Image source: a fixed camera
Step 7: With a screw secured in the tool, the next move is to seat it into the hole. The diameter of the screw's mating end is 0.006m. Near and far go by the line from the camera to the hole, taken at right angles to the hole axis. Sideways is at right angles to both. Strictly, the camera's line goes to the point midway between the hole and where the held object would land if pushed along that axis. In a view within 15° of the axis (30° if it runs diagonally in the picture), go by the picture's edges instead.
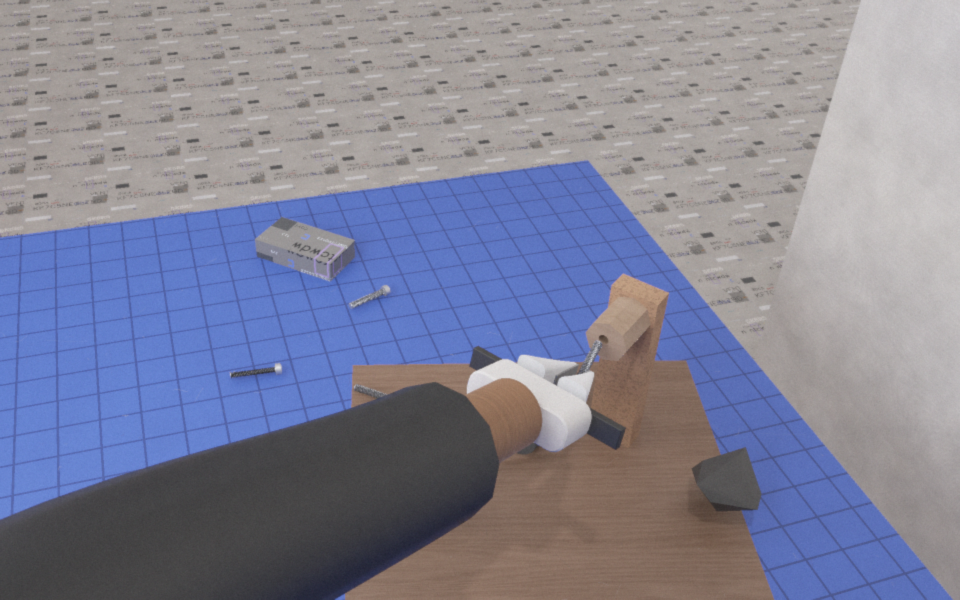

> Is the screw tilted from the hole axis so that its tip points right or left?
left
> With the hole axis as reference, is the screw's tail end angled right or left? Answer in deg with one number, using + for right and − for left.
13.2
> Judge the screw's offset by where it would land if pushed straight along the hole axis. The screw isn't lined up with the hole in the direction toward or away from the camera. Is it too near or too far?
Too near
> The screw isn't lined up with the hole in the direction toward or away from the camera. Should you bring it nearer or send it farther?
Farther
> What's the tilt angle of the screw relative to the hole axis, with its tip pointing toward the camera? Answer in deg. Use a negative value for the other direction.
15.9
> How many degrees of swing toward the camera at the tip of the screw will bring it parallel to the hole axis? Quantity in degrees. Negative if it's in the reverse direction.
-15.9
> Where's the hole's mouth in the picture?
[603, 339]
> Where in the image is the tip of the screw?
[598, 342]
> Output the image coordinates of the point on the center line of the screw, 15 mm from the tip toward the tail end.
[589, 360]
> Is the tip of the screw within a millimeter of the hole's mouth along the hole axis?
no
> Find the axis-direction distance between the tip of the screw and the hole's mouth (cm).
0.70
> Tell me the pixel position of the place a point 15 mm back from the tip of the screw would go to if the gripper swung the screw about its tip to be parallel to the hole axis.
[587, 354]
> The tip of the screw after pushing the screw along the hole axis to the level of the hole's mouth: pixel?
[603, 337]
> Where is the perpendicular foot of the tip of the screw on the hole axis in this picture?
[598, 345]
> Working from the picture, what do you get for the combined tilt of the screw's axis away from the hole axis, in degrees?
20.6
